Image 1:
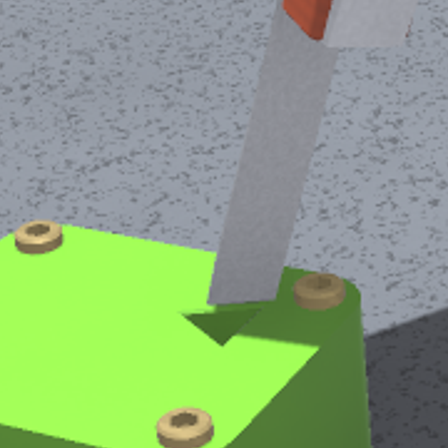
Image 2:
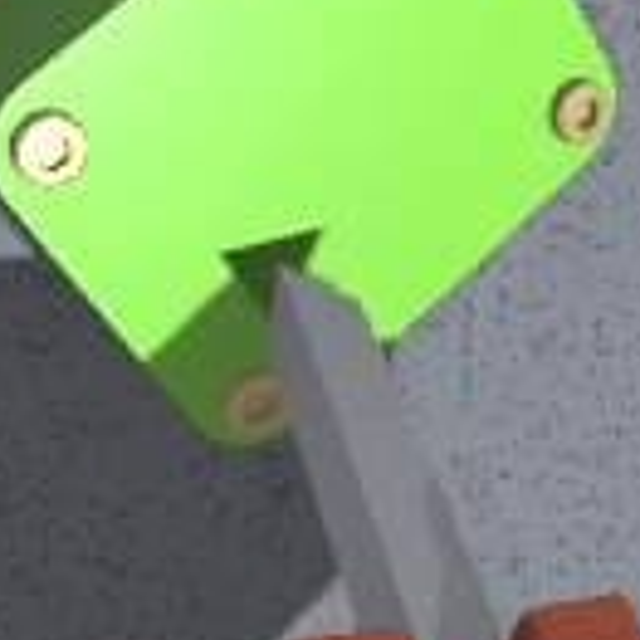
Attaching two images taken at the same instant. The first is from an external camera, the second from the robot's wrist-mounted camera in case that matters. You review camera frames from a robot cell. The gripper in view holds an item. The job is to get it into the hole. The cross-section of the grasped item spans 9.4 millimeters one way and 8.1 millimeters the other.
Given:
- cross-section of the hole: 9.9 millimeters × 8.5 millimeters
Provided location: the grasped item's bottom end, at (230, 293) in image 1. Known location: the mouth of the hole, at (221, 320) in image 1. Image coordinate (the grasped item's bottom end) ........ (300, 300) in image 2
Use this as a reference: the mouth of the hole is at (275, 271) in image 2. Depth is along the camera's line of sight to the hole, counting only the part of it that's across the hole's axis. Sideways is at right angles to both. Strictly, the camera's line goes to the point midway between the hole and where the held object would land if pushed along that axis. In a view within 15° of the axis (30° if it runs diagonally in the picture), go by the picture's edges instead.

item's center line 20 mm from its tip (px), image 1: (265, 152)
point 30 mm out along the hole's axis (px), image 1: (198, 95)
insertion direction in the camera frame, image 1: [0.06, 0.90, 0.43]
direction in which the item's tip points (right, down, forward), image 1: [-0.23, 0.86, 0.45]
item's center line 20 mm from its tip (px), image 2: (358, 453)
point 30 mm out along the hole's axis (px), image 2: (441, 419)
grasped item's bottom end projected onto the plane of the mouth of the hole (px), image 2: (290, 291)
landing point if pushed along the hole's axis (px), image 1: (232, 309)
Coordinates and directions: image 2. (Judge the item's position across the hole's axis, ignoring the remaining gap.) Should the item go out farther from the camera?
No
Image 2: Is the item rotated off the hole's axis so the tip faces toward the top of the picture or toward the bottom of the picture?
up
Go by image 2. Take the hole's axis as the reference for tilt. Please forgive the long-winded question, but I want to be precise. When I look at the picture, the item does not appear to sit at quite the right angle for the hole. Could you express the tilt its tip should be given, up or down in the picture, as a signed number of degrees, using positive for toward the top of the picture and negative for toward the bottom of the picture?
-16.8°
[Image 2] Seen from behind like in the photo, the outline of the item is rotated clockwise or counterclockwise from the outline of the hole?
clockwise
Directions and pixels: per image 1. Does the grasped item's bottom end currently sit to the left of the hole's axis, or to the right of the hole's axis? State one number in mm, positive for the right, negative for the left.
1
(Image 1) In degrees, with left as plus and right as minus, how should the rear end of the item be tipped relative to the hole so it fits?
+16.6°
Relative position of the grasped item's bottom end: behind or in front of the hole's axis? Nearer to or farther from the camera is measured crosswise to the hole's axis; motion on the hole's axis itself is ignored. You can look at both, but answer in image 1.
behind
